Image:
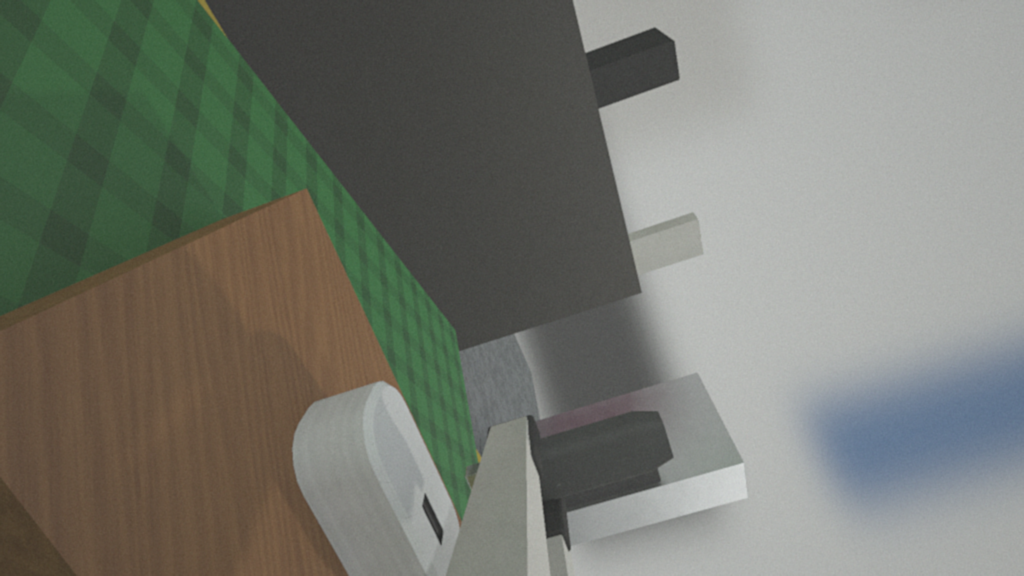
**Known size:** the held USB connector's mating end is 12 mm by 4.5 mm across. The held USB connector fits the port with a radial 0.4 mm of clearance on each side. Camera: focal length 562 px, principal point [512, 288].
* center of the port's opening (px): [433, 519]
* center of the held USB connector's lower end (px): [473, 490]
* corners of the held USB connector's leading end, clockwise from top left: [466, 465], [482, 502], [481, 514], [464, 476]
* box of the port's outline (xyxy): [421, 491, 443, 546]
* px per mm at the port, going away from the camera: 1.4
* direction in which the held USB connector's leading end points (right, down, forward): [-0.94, 0.31, 0.11]
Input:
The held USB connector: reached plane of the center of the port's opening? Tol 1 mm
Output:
no
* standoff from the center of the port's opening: 10.3 mm
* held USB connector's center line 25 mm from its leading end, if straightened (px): [567, 462]
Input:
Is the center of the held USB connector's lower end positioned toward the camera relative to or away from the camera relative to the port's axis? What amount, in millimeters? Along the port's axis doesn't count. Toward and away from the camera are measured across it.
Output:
away, 5.2 mm
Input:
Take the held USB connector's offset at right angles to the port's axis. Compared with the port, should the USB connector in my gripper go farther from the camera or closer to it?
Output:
It should go closer to the camera.
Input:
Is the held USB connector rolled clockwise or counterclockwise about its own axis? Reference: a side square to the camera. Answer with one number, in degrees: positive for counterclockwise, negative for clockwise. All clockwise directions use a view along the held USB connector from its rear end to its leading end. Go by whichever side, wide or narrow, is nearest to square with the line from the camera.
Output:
+35
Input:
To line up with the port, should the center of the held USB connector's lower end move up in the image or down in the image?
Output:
down
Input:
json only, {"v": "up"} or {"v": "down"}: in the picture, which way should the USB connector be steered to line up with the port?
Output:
{"v": "down"}
